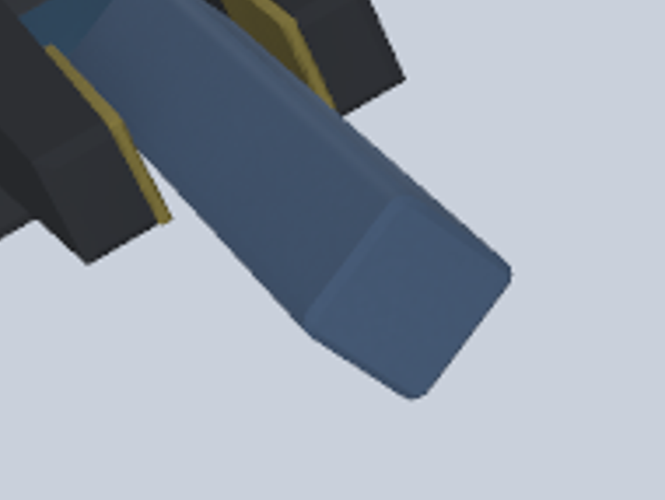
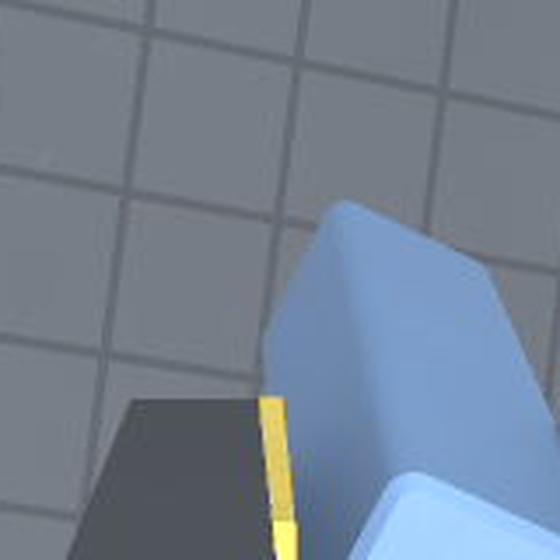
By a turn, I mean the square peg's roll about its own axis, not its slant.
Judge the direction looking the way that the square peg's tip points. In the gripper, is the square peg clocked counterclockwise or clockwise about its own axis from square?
clockwise
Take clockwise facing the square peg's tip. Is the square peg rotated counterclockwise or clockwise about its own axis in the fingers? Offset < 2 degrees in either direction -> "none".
counterclockwise
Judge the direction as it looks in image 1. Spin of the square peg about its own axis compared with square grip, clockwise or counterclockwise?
counterclockwise
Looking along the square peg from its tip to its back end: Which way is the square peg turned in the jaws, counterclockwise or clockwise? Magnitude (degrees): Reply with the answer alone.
counterclockwise, 26 degrees
